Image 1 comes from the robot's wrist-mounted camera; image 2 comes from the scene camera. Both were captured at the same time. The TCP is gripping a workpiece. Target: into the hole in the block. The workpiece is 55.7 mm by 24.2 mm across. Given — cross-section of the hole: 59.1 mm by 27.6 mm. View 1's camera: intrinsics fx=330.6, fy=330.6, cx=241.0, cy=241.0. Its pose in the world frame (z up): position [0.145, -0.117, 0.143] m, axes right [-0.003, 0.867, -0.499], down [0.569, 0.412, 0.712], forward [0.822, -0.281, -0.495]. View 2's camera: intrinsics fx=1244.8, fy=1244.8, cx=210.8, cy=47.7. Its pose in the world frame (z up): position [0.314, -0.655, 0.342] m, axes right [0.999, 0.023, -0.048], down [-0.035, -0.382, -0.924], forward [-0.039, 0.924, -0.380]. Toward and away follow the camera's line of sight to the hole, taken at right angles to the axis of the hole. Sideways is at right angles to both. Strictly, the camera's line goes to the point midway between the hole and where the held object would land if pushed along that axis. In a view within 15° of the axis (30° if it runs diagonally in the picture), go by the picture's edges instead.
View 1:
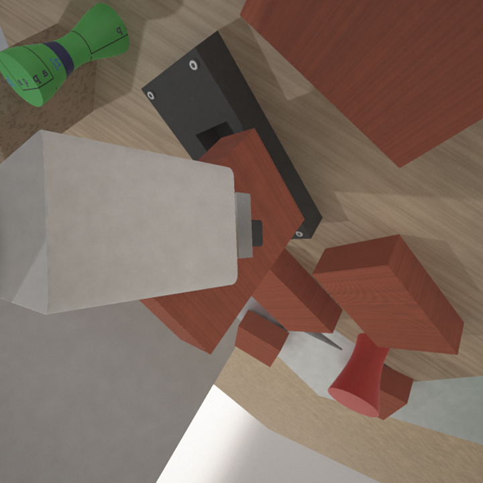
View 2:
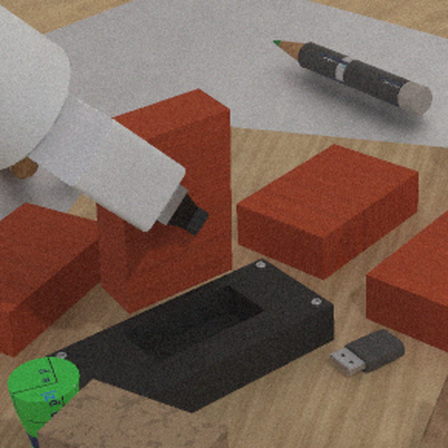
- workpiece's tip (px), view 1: (264, 179)
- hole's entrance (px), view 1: (239, 172)
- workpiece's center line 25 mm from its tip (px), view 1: (237, 211)
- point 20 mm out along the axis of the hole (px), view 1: (221, 193)
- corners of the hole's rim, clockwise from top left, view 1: (195, 134), (226, 121), (281, 207), (248, 211)
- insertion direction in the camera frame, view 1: [0.50, -0.71, 0.49]
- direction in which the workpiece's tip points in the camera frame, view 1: [0.55, -0.70, 0.45]
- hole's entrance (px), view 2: (194, 321)
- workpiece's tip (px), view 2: (167, 278)
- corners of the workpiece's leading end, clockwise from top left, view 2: (101, 287), (202, 245), (232, 269), (129, 314)
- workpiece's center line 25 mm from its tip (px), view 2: (165, 233)
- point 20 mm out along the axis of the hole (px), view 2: (191, 283)
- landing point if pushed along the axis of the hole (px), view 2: (168, 296)
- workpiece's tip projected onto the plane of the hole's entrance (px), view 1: (272, 168)

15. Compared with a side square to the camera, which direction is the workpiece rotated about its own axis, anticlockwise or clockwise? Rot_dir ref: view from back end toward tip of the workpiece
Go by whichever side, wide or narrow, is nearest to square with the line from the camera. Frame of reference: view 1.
clockwise

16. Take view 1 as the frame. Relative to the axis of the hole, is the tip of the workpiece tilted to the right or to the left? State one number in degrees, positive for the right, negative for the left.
+2

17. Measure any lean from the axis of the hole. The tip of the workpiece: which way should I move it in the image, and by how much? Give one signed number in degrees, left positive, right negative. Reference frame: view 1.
2°

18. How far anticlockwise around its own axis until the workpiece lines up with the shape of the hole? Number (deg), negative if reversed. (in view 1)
+2

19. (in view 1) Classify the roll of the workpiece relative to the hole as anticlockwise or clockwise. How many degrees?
clockwise, 2 deg

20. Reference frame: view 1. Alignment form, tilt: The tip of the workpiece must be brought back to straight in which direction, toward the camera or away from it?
The tip must be brought back 3° away from the camera.

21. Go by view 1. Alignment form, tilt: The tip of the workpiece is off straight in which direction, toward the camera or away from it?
The tip is off straight by 3° toward the camera.

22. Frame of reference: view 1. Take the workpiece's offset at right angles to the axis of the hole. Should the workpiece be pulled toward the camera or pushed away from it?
pushed
